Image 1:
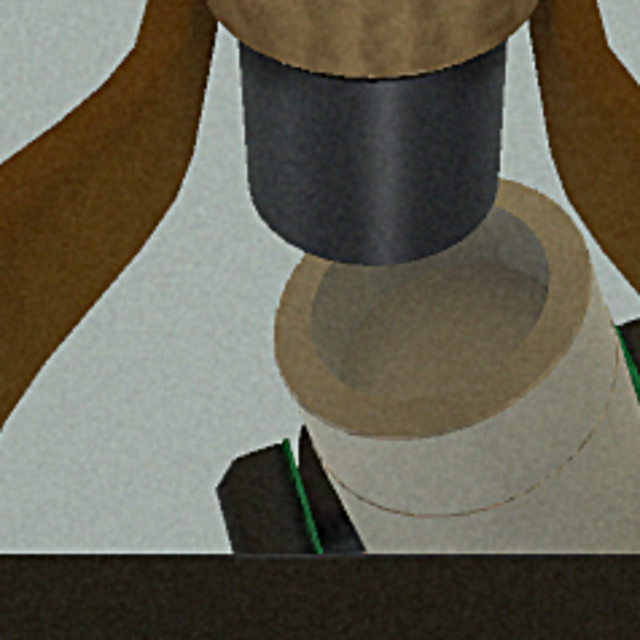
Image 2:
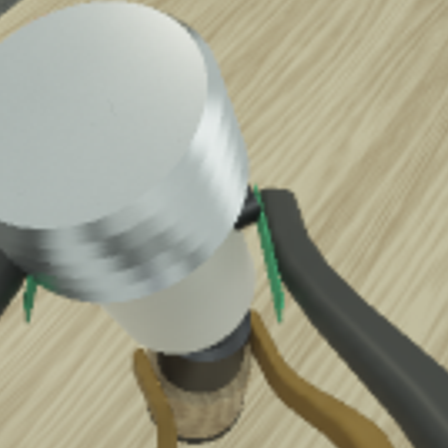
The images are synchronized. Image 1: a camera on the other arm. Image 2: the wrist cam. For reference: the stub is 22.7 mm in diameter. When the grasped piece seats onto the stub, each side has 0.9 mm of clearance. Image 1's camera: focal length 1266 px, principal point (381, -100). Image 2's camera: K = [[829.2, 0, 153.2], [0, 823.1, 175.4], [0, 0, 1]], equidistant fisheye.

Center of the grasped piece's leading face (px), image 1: (427, 292)
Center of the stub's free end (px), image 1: (373, 188)
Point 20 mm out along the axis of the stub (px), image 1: (374, 339)
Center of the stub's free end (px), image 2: (204, 314)
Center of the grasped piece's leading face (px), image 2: (182, 284)
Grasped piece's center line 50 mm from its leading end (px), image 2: (110, 168)
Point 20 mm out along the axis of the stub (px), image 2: (209, 271)
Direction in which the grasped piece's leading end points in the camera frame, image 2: [0.27, 0.50, 0.82]
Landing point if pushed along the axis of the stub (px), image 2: (180, 316)
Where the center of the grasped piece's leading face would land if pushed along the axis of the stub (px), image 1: (430, 175)

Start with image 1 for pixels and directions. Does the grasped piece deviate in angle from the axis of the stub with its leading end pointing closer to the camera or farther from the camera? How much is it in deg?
0°

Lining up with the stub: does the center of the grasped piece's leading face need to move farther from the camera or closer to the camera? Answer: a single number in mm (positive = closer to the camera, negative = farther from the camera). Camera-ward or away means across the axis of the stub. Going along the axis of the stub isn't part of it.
+2

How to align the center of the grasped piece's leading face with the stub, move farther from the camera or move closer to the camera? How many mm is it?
Closer, 2 mm

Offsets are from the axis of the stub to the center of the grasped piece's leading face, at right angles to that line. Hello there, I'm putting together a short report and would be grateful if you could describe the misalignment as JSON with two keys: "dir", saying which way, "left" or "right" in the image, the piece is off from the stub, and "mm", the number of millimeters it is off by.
{"dir": "right", "mm": 5}

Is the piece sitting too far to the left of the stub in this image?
No

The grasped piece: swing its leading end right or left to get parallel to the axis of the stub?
Right

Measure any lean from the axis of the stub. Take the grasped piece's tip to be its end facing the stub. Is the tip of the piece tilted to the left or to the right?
The tip is tilted to the left.
